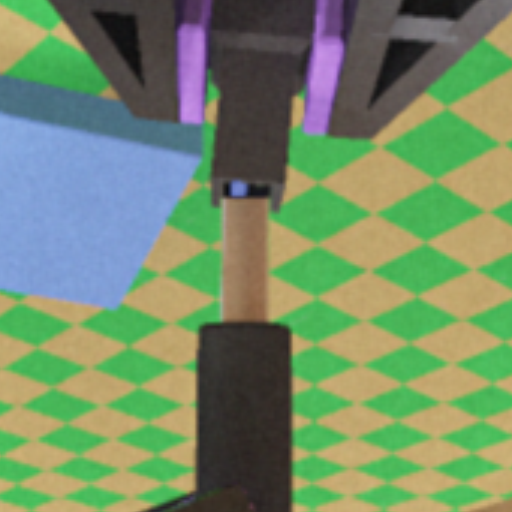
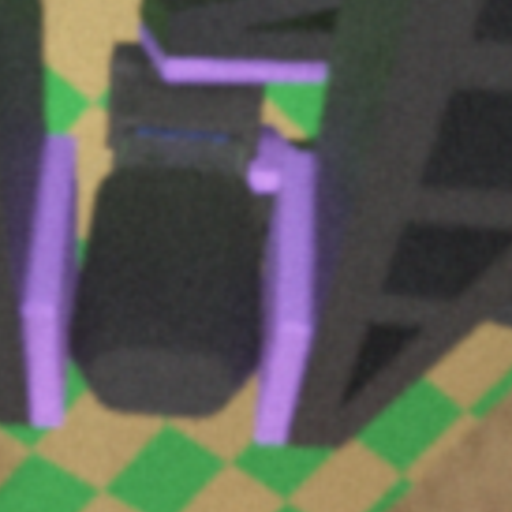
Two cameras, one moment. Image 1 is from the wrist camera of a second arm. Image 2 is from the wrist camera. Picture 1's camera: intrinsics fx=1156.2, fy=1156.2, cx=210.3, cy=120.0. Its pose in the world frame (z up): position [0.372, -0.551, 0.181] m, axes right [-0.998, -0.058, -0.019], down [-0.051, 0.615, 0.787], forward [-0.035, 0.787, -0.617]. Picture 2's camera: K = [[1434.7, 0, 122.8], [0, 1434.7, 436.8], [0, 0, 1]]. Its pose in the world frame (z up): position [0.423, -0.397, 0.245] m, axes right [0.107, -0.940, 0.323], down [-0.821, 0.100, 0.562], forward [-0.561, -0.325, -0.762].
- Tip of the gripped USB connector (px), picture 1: [244, 207]
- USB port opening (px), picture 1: [246, 196]
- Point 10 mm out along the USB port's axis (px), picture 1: [237, 295]
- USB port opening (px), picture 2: [181, 153]
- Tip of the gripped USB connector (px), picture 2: [181, 156]
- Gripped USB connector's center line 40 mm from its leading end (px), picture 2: [163, 360]
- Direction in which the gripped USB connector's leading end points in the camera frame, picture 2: [0.07, -0.58, 0.81]
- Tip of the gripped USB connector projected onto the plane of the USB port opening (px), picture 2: [181, 152]
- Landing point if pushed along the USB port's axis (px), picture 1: [245, 196]
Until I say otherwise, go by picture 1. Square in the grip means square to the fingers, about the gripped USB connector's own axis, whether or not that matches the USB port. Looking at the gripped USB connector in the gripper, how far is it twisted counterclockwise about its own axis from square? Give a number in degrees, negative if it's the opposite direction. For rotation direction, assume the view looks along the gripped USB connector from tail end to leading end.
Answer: 0.0
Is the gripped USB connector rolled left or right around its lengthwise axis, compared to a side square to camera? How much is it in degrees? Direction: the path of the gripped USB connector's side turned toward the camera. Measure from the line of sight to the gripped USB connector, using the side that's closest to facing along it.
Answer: Right, 0.9 degrees
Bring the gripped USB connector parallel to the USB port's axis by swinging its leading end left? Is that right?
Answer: No
